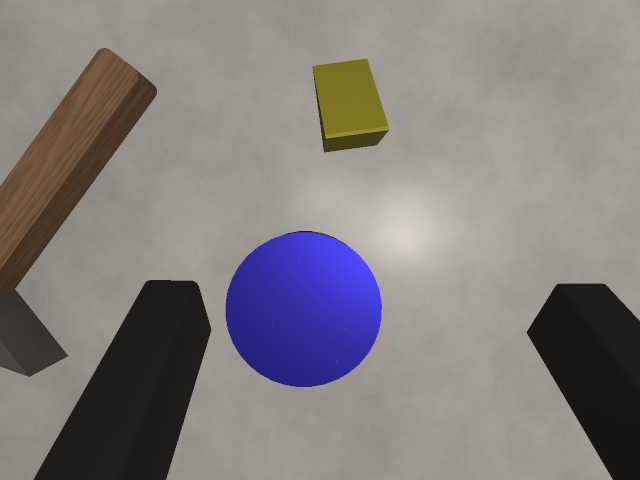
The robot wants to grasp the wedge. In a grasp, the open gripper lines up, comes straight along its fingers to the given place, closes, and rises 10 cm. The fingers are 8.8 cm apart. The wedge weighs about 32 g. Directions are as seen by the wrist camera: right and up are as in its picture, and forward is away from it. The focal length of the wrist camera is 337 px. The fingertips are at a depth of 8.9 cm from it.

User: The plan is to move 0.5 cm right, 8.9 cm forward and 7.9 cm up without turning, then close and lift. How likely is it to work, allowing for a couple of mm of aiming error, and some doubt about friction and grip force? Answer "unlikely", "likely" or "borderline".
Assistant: borderline

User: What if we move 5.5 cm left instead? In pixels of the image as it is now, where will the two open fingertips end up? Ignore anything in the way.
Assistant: (0, 305) and (333, 307)

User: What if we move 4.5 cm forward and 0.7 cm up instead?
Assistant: (244, 266) and (465, 268)
